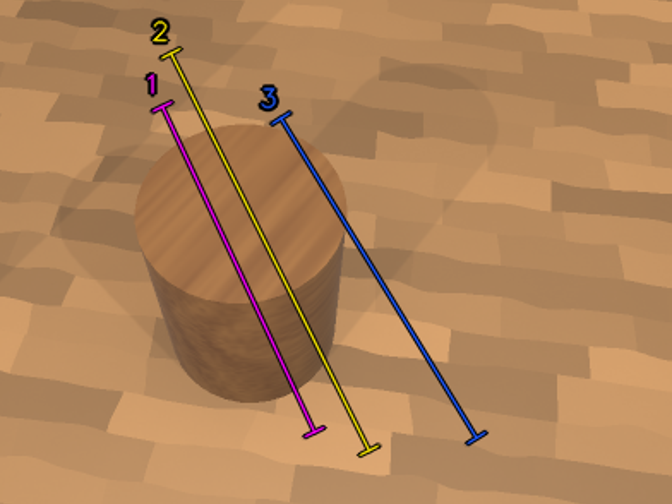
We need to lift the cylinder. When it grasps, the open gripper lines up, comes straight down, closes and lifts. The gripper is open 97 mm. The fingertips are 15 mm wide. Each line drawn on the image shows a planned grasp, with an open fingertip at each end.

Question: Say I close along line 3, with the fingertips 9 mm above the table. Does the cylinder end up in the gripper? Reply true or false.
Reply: false
